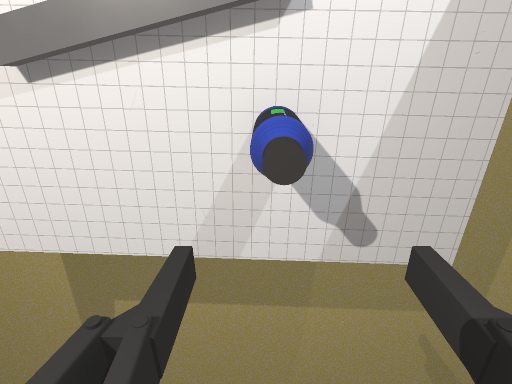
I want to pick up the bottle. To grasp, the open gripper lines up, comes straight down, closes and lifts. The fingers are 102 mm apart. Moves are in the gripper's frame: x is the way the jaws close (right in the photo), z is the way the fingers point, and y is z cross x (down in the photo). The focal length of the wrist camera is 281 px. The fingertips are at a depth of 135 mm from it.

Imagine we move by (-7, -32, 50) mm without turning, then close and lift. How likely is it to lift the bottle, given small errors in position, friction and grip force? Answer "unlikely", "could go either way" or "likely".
unlikely

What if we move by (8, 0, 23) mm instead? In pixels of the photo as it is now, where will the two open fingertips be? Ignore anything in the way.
(217, 237) and (403, 237)

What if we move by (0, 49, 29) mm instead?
(212, 296) and (372, 298)

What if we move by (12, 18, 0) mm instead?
(221, 291) and (426, 292)

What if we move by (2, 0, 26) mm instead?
(208, 234) and (389, 234)

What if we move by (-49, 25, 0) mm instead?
(106, 301) and (301, 302)

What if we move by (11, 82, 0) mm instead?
(227, 376) and (401, 379)

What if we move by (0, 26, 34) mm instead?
(211, 263) and (374, 264)
